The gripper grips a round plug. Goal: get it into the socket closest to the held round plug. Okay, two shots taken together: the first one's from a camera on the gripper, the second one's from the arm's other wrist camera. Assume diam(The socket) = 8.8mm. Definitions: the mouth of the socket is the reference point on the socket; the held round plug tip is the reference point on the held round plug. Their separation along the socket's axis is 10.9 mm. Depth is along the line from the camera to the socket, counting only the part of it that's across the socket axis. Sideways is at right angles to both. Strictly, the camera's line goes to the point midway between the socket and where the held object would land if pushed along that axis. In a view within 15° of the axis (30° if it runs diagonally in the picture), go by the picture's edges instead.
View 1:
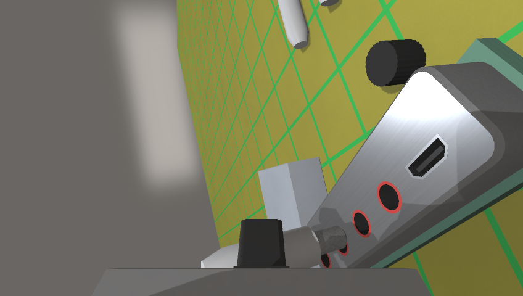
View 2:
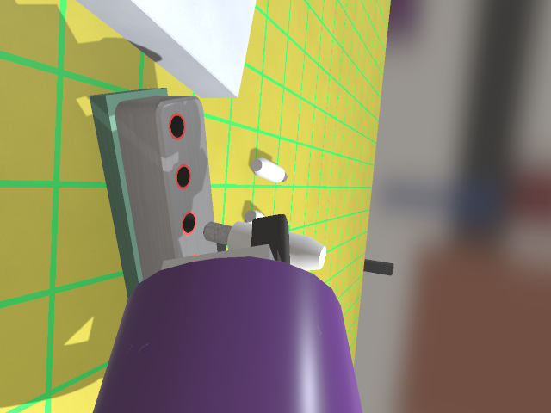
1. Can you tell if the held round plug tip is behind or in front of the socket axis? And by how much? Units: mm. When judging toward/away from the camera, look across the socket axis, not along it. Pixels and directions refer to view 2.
In front, 1.9 mm
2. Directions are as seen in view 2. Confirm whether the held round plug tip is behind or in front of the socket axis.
In front
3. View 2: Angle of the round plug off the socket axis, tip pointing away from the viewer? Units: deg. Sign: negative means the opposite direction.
-2
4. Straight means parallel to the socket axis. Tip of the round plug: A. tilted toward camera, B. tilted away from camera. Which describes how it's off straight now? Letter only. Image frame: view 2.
A
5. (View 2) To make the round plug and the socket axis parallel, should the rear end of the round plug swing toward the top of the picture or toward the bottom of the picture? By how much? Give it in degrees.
Up, 4°
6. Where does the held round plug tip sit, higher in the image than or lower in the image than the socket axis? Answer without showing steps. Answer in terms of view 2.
Lower
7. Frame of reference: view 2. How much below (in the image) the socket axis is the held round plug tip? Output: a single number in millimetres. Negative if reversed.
2.0
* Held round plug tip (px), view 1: x=341, y=236
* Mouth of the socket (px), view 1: x=361, y=223
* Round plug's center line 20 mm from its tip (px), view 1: x=294, y=249
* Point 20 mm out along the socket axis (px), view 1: x=316, y=236
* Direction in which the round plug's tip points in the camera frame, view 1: [0.91, -0.12, 0.39]
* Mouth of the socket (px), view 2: x=189, y=223
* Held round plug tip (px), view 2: x=207, y=230
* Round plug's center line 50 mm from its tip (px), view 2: x=319, y=257
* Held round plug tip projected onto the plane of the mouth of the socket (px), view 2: x=185, y=227
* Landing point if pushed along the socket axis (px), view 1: x=365, y=228
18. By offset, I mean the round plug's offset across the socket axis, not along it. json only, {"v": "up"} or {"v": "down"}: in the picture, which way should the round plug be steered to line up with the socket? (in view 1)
{"v": "up"}
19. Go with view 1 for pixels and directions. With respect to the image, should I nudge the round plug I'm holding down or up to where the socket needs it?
up
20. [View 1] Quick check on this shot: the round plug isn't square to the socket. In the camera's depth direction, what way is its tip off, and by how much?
Away from the camera, 4°
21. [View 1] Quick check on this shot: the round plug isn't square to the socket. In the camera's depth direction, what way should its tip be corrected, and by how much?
Toward the camera, 4°
